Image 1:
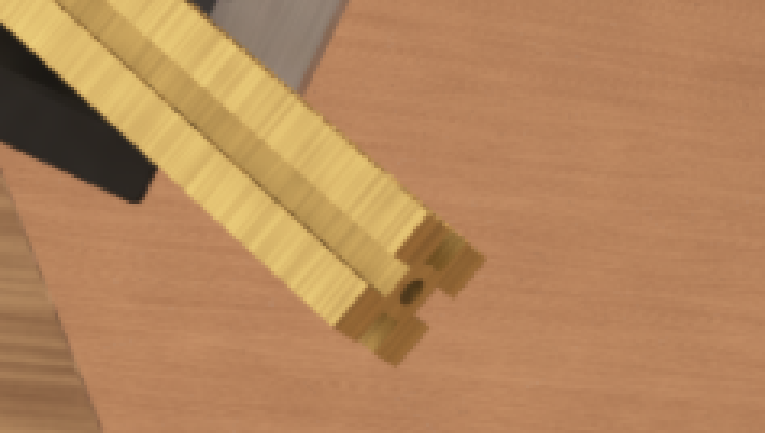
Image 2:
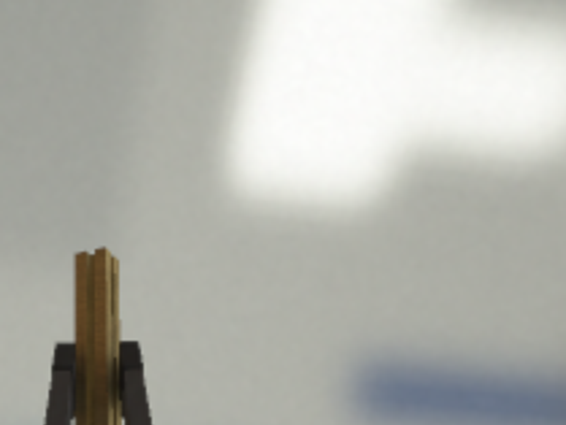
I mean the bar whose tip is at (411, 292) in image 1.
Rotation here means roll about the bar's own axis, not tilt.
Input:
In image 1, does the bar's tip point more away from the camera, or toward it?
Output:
toward

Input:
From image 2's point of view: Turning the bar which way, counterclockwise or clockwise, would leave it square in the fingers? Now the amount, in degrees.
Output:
24 deg clockwise
